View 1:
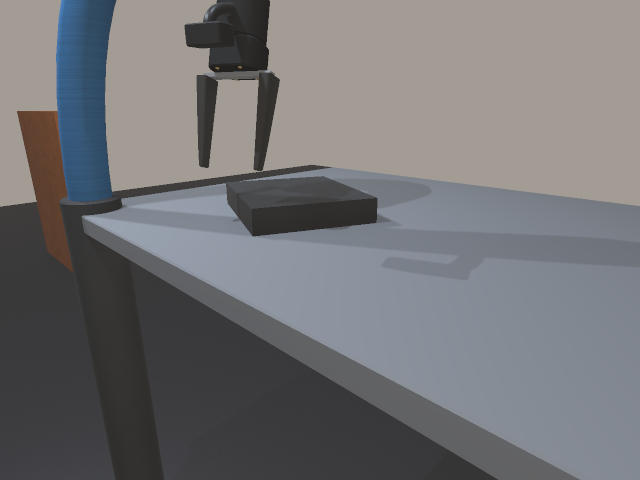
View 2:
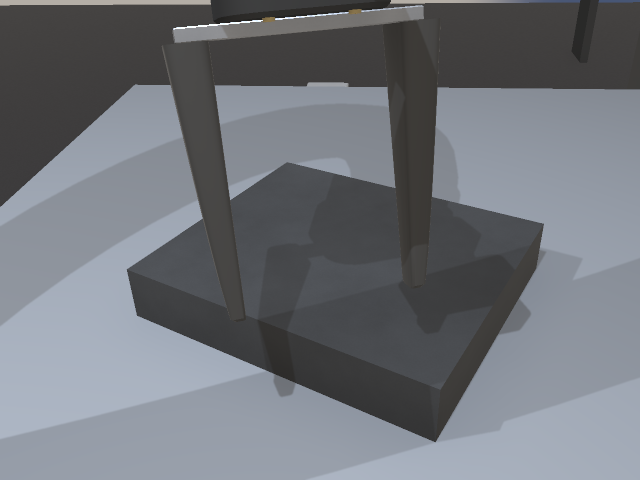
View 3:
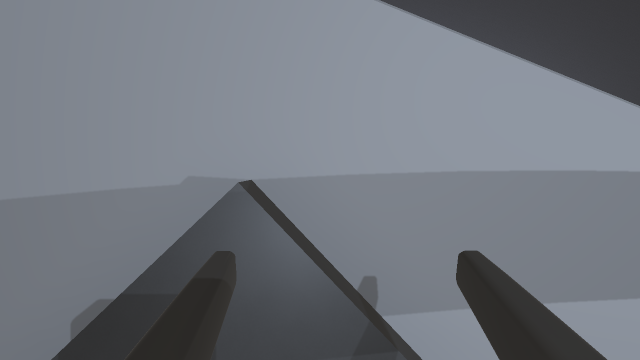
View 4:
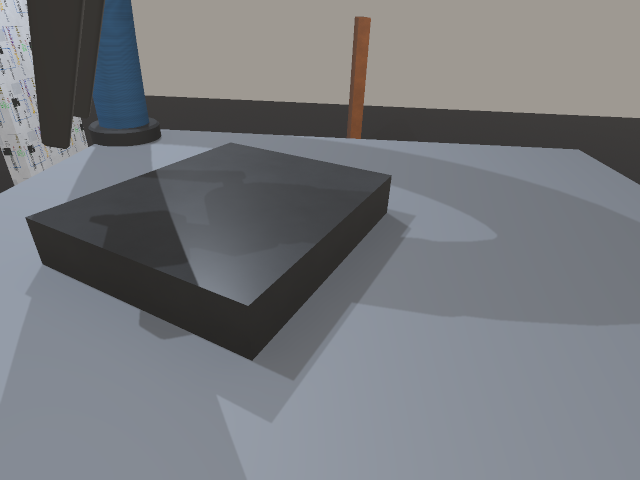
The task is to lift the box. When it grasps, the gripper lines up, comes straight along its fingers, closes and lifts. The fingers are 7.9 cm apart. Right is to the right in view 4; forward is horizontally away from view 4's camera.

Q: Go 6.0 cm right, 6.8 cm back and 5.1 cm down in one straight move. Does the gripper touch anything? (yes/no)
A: yes
